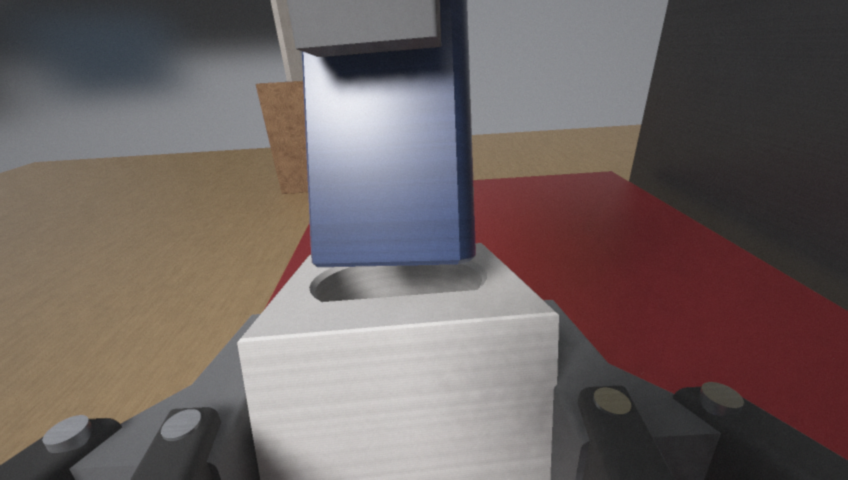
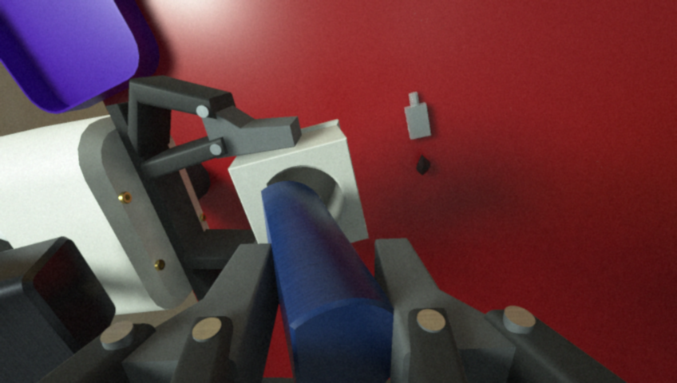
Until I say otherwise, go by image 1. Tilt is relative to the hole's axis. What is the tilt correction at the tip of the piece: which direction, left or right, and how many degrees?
Right, 1.6°
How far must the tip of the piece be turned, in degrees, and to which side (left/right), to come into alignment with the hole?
1.6 degrees, right
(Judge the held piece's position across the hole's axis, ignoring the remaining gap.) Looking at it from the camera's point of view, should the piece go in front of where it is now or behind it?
behind
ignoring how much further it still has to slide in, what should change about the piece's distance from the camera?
make it farther
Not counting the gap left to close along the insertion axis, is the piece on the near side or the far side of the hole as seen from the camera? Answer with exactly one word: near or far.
near
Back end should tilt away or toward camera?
toward
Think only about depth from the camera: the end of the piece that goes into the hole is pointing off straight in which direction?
Toward the camera
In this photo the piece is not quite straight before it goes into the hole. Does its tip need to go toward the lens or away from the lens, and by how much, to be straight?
Away from the lens, 10.4°
